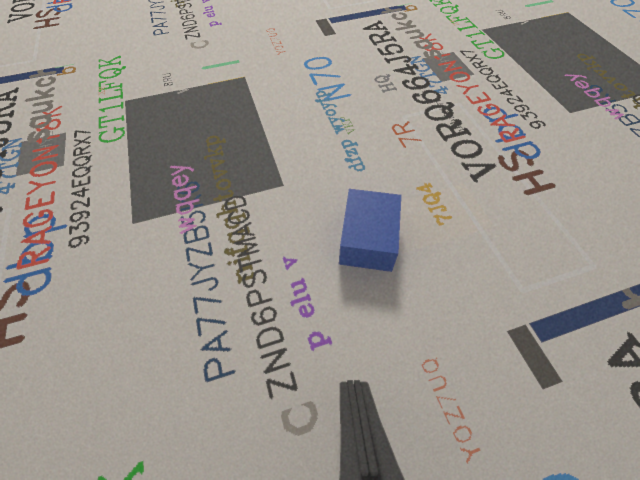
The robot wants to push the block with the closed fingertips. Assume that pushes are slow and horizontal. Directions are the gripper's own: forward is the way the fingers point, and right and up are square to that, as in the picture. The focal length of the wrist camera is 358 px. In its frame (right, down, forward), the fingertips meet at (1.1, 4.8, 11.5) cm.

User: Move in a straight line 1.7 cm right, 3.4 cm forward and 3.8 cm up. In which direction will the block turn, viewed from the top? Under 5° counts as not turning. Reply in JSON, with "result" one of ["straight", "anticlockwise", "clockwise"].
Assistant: {"result": "anticlockwise"}
